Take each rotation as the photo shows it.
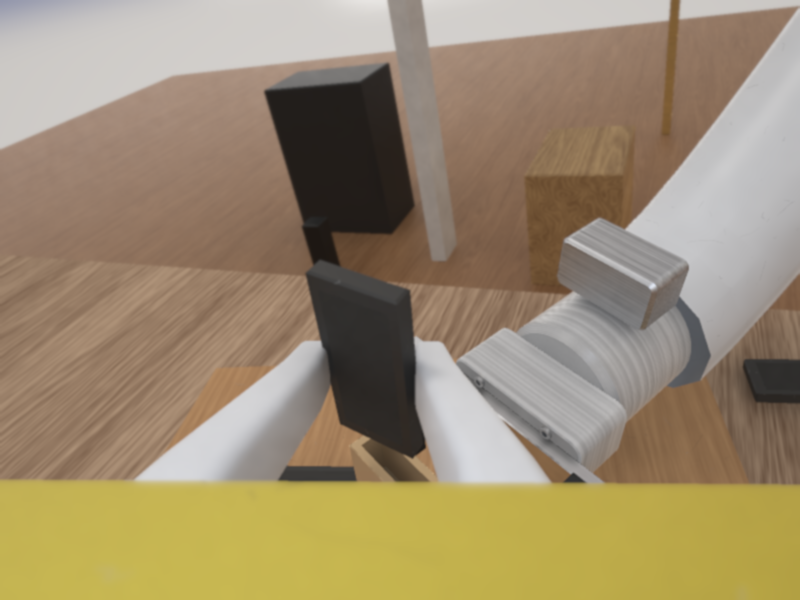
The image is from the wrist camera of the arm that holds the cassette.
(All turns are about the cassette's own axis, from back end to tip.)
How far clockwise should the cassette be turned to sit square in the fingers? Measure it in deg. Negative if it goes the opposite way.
-31

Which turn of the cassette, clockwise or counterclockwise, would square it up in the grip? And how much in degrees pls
Counterclockwise, 31 degrees
